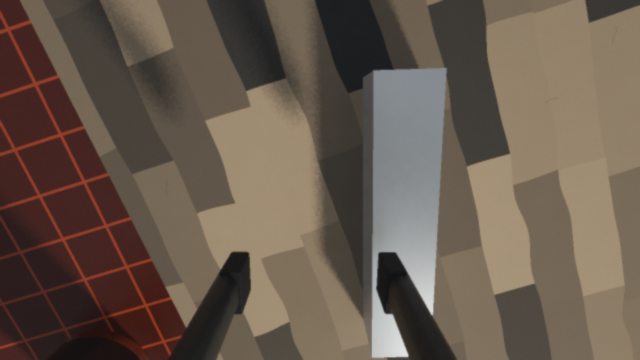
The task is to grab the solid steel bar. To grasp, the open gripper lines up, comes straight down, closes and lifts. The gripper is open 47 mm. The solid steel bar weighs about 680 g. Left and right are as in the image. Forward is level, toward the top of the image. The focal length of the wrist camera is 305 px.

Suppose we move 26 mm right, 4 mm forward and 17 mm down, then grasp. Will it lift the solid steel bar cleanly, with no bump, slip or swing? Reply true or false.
false

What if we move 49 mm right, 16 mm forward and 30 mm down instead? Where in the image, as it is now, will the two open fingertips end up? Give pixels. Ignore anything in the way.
[368, 204] and [470, 205]

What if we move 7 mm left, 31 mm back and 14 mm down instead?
[244, 319] and [351, 319]
